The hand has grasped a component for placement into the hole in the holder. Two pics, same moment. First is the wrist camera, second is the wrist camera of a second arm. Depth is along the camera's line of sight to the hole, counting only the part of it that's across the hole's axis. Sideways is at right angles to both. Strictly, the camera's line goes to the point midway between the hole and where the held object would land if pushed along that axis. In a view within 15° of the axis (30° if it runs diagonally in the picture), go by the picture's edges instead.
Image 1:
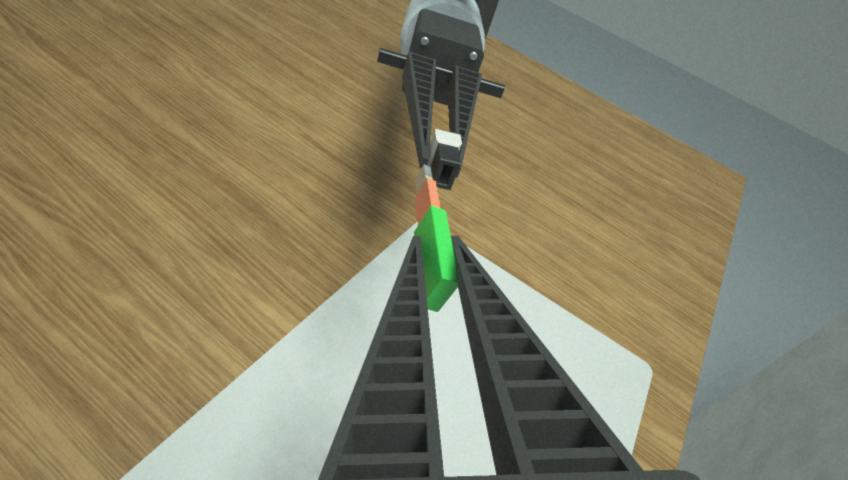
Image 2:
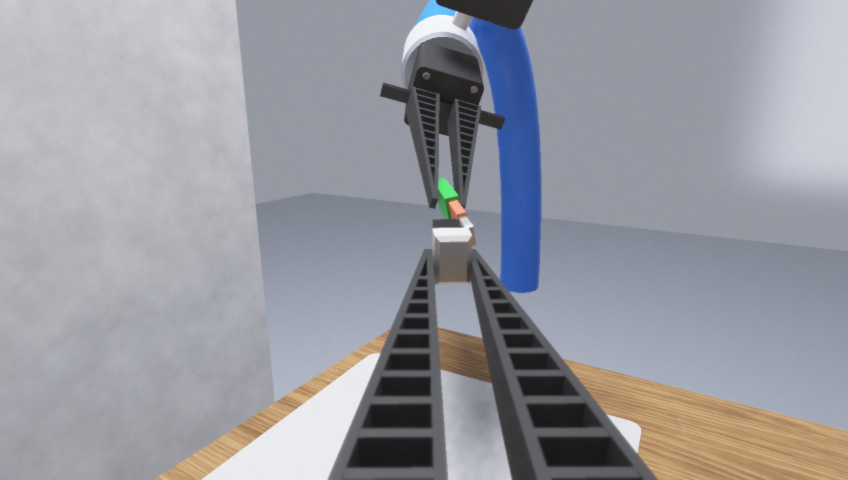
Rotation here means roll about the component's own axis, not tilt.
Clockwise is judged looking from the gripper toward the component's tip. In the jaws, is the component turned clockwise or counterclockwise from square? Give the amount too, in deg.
27° clockwise

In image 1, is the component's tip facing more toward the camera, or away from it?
Away

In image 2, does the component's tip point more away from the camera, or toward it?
Toward

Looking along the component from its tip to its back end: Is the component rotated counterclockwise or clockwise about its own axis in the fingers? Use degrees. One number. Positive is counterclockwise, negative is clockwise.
27
